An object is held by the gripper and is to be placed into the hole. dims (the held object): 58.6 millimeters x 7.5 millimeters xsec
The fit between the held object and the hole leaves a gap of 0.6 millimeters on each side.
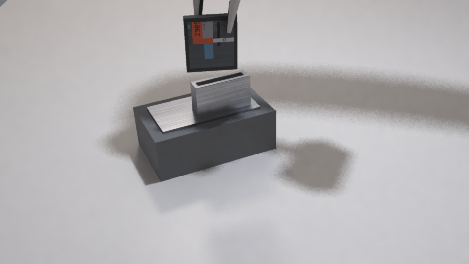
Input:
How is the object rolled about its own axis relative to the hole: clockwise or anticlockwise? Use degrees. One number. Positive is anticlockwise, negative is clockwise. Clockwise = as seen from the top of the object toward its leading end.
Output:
-18

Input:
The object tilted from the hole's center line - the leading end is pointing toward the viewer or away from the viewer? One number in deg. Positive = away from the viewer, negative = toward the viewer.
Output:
5

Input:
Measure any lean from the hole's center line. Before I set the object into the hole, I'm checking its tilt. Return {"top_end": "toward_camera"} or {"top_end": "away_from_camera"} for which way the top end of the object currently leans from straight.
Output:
{"top_end": "toward_camera"}

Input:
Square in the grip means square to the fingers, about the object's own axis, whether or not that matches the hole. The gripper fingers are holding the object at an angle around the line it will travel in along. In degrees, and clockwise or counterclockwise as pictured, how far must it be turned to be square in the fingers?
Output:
29 degrees, clockwise

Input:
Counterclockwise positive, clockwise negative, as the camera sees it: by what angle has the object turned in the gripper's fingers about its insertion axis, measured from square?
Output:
29°

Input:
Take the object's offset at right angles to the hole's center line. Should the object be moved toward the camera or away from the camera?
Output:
away from the camera

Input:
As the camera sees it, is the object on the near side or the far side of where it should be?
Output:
the near side

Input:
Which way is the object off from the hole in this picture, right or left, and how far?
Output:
Left, 8.7 mm

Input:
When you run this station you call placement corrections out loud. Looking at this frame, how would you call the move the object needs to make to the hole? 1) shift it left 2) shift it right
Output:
2

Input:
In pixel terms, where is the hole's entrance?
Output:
(220, 78)

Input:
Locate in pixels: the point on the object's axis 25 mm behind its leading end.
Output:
(211, 50)

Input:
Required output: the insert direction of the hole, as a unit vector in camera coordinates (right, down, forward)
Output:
[0.05, 0.85, 0.52]

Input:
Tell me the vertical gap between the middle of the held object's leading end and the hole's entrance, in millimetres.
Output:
23.0

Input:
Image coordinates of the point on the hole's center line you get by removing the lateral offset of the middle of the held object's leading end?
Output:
(219, 61)

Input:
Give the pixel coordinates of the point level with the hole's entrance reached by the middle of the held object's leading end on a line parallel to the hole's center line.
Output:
(213, 87)
